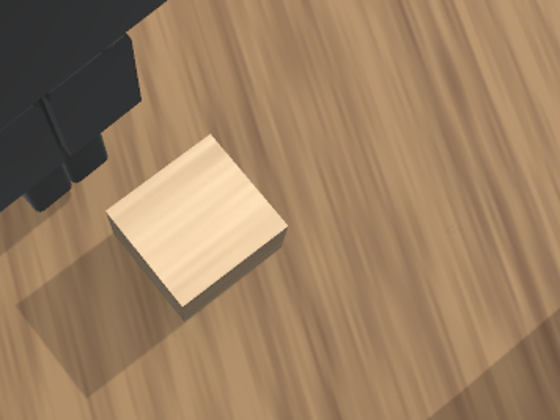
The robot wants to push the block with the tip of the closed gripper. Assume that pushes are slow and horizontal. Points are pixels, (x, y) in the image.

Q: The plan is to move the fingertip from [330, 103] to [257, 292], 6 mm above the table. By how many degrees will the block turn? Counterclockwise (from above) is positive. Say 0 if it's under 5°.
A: -42
